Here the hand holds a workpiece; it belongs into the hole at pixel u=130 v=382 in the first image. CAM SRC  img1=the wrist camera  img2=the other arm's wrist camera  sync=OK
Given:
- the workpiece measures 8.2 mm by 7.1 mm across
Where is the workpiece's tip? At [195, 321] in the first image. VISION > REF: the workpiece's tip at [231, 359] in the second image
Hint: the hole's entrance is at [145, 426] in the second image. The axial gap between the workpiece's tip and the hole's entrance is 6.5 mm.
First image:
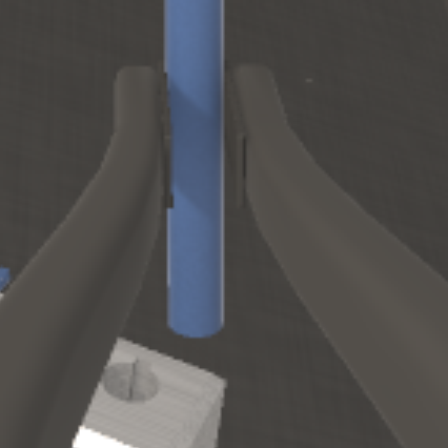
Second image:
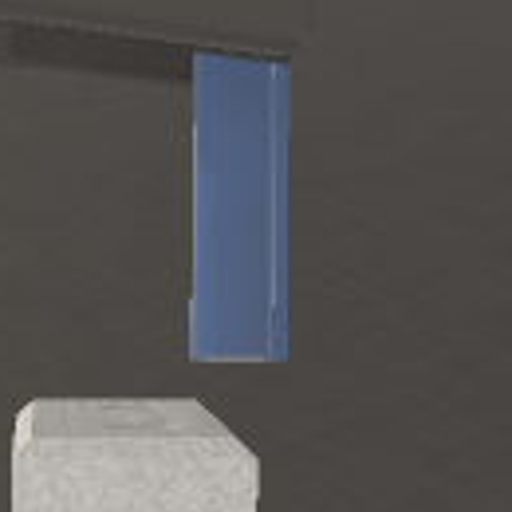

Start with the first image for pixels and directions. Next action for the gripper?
Swing the workpiece's back end 8° right and 3° to the near side, pivoting on its tip. Roll it 3° clockwise, as seen from its back end. Shift the workpiece 7.1 mm left and 5.4 mm to the near side. Then push it straight in.
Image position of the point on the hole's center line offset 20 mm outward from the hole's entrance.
[149, 242]
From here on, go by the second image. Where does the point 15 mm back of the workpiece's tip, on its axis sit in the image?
[233, 189]
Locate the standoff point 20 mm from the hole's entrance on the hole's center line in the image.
[146, 206]
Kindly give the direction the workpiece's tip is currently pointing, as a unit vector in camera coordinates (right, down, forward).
[-0.02, 1.00, -0.06]
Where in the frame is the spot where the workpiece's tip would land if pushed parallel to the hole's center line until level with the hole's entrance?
[230, 432]
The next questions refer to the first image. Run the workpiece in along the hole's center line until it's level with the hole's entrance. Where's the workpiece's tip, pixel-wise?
[189, 364]
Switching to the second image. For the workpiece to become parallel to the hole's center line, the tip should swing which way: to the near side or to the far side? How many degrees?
Far side, 8°
